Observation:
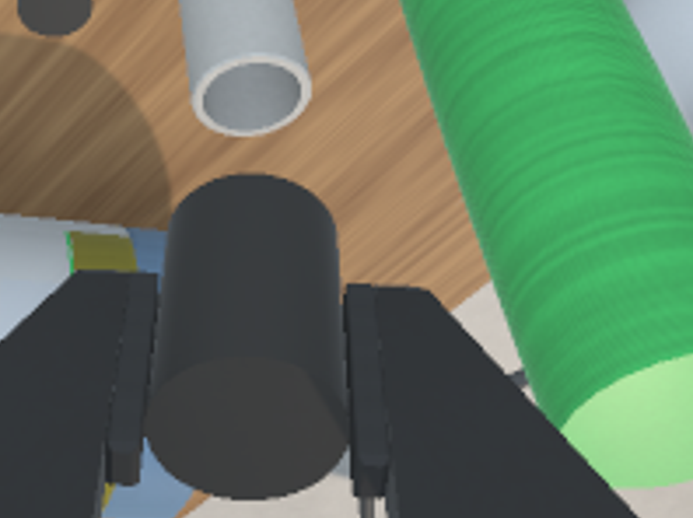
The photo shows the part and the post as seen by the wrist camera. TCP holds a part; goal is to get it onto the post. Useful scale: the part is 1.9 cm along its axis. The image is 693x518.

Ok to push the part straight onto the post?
Not yet. Swing the part's rear end 7° right and 13° away from the camera, pivoting on its leading end. Move the part 2.0 mm right and 4.6 mm towards the camera. Then guide it straight on.
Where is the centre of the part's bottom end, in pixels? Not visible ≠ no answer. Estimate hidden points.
[252, 238]
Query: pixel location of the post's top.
[252, 97]
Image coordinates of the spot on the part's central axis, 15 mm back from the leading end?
[248, 382]
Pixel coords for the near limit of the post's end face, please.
[245, 56]
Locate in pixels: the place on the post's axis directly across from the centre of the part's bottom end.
[270, 201]
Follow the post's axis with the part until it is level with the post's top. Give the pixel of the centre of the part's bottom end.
[236, 134]
